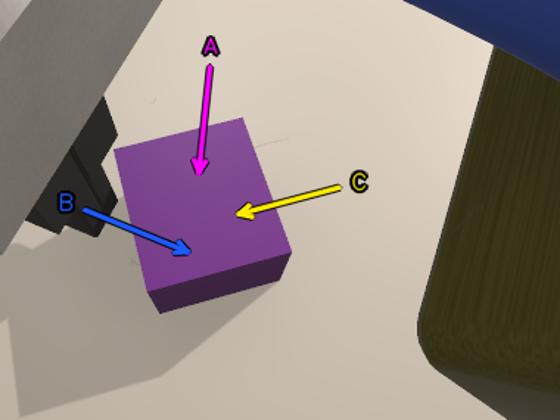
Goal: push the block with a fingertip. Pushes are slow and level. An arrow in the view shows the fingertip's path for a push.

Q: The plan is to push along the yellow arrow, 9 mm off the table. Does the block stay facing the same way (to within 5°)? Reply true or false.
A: true
